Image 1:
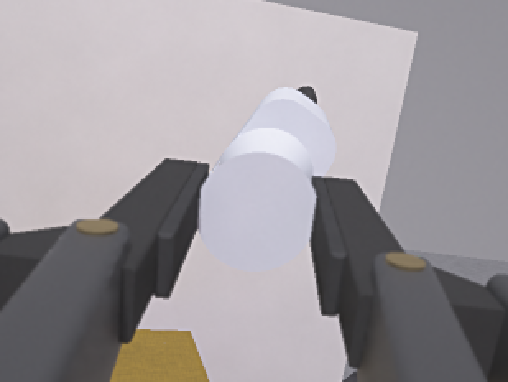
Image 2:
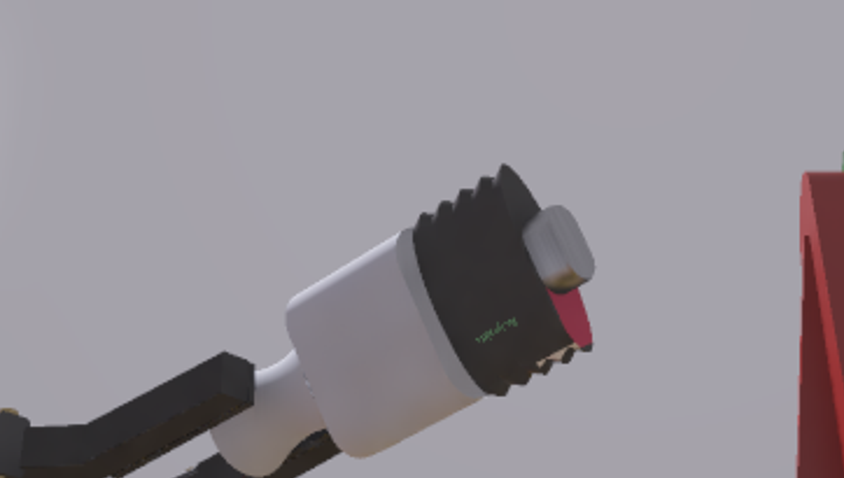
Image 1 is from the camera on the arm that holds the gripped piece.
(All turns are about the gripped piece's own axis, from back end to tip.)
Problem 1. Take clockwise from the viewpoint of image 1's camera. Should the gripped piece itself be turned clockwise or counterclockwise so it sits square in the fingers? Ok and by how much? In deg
counterclockwise, 30 degrees
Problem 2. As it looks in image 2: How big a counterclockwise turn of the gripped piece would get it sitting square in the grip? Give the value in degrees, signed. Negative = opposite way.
-30
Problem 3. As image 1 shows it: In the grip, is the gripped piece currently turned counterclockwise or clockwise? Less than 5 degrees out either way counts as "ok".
clockwise
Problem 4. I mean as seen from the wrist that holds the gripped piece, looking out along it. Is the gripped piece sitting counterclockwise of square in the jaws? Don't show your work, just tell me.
no
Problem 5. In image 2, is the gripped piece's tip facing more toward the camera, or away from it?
toward
